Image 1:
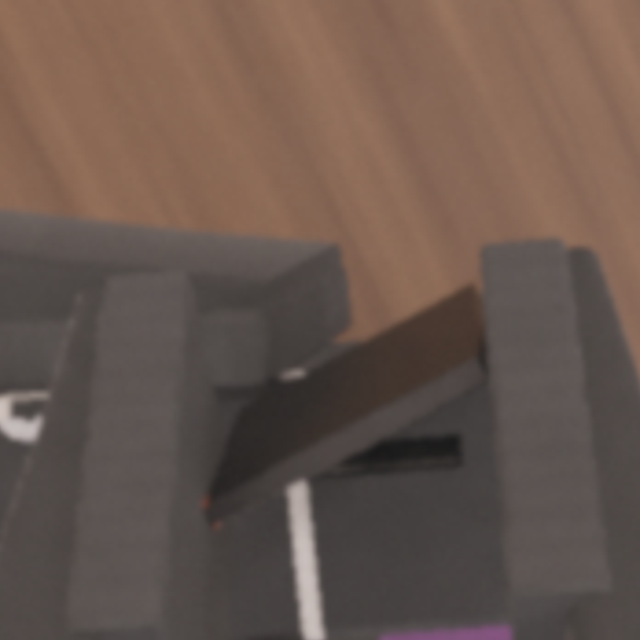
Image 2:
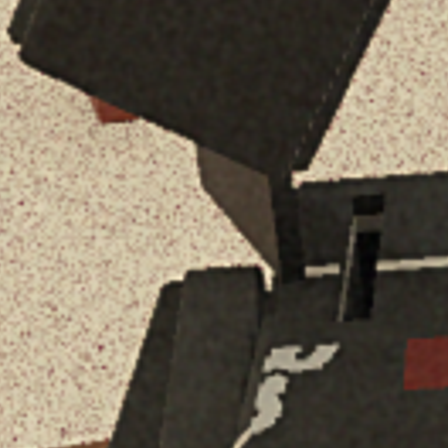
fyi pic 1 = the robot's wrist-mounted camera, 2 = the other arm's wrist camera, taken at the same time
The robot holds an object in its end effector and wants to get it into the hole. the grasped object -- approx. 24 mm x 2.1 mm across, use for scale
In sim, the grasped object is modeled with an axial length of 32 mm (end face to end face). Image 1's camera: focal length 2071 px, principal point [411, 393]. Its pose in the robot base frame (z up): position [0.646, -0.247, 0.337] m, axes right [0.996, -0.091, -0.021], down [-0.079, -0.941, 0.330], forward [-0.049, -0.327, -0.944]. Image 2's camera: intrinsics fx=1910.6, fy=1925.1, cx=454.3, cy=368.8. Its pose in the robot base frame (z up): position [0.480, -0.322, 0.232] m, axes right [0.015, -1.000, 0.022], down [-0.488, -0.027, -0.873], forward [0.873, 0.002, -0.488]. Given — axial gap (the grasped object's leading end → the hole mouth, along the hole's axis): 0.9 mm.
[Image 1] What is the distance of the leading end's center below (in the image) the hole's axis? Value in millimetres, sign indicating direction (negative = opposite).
-10.2
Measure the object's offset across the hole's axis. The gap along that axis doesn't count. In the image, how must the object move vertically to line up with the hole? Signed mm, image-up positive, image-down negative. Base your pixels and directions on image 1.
-10.2 mm
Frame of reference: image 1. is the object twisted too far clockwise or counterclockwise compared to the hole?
counterclockwise
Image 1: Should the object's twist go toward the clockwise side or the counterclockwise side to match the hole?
clockwise
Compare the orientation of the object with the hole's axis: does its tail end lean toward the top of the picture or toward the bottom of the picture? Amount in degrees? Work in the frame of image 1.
0 degrees
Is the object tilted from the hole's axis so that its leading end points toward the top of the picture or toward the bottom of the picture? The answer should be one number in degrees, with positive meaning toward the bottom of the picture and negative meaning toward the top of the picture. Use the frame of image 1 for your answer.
0
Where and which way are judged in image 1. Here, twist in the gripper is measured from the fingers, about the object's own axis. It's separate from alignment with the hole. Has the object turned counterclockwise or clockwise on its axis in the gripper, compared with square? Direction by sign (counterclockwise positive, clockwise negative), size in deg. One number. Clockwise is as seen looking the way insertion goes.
24
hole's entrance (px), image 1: [325, 461]
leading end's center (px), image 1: [361, 354]
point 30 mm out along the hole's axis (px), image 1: [302, 562]
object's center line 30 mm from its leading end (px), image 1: [345, 437]
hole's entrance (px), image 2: [360, 253]
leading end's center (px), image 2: [251, 231]
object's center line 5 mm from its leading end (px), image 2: [243, 178]
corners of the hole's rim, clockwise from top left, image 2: [351, 196], [385, 193], [371, 319], [331, 322]
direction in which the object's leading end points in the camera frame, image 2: [0.08, 0.88, 0.47]
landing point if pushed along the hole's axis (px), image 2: [252, 240]
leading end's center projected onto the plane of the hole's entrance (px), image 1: [362, 352]
